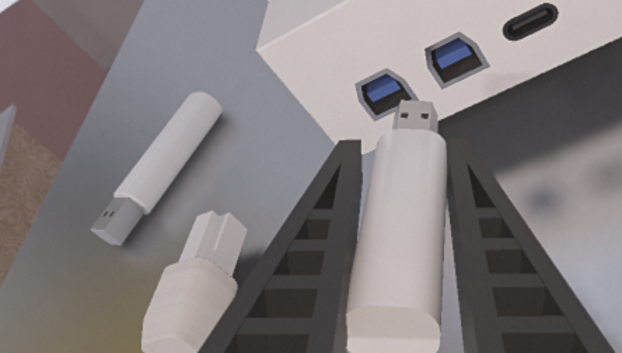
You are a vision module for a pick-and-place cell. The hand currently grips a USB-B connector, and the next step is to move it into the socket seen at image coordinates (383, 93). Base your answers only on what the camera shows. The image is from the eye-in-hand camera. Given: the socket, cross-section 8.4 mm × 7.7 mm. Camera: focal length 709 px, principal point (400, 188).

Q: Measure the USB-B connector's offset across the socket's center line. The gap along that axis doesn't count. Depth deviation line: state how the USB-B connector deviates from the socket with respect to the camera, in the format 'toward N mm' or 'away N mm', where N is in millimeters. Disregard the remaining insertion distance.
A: toward 2.6 mm
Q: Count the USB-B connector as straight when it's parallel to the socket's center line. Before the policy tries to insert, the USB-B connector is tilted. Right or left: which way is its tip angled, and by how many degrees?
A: Right, 4.5 degrees
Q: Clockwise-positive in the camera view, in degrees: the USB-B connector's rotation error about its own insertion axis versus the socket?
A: 30.0°
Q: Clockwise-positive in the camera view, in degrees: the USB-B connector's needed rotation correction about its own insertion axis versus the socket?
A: -30.0°
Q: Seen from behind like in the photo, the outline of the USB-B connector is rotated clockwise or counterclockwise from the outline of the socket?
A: clockwise
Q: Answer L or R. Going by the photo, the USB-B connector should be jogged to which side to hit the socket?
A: L
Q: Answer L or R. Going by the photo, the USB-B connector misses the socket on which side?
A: R
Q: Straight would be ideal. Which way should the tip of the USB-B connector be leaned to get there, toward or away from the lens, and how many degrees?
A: Toward the lens, 7.9°
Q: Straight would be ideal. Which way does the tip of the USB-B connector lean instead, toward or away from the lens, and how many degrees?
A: Away from the lens, 7.9°
